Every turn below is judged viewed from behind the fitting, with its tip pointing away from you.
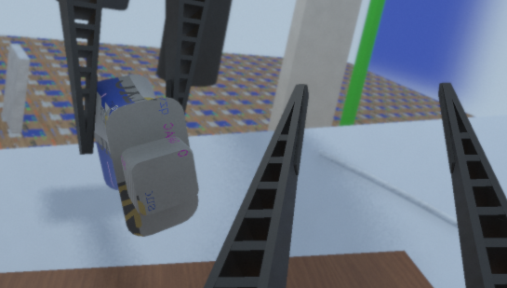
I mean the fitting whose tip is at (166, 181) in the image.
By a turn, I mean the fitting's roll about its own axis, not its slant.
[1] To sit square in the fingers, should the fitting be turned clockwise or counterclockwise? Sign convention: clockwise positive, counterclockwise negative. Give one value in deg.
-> -16
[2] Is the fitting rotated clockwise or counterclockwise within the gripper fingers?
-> Clockwise
